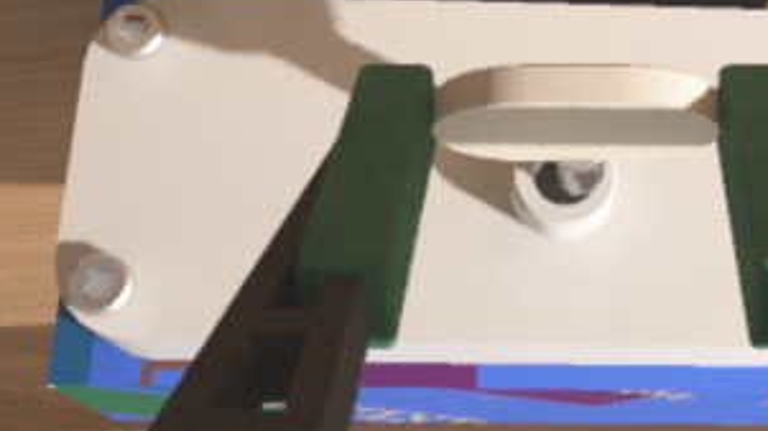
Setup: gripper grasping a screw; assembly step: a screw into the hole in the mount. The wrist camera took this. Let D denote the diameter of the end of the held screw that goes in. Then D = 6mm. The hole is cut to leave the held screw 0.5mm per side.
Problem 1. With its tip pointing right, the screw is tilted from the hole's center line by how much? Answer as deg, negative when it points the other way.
3

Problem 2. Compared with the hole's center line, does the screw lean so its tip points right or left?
right

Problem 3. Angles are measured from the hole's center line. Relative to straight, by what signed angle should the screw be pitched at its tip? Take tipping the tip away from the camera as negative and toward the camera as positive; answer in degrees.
+5°

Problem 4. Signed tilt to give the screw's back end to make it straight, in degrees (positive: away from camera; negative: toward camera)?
+5°

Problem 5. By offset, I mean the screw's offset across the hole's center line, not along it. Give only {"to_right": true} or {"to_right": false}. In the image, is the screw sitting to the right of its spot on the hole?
{"to_right": true}

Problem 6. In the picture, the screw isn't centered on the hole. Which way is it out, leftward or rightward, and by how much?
Rightward, 1.3 mm

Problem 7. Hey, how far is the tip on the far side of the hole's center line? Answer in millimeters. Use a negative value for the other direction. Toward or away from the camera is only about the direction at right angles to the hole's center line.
0.6
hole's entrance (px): (564, 175)
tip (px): (577, 169)
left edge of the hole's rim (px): (533, 169)
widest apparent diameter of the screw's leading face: 54 px
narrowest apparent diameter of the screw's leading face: 52 px
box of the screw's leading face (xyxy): [551, 143, 604, 195]
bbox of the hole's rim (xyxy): [532, 145, 596, 205]
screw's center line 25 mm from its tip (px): (575, 94)
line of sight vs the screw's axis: 15°
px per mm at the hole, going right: 9.3
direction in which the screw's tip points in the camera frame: [0.00, 0.29, 0.96]
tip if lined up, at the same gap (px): (565, 172)
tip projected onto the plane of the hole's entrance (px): (577, 172)
